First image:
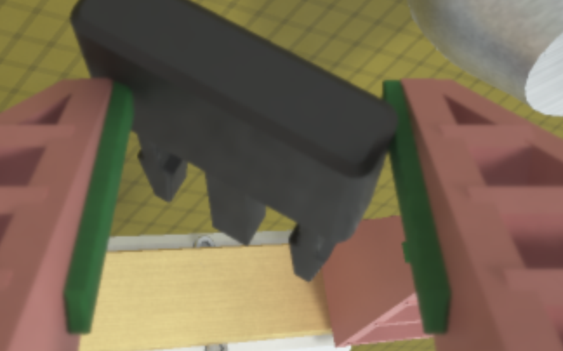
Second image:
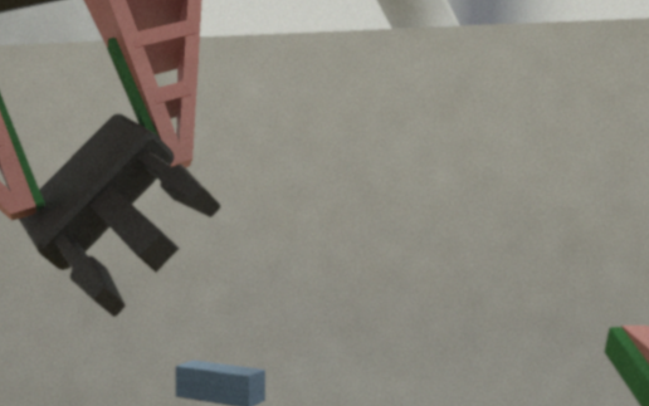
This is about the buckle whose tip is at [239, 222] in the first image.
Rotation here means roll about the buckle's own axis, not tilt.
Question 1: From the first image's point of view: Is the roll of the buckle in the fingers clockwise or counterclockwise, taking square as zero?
clockwise
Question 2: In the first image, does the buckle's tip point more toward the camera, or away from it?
away
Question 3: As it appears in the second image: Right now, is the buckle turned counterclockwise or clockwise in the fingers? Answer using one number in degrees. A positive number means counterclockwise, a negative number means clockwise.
30
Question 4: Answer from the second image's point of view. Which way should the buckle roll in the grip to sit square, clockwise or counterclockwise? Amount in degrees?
30° clockwise
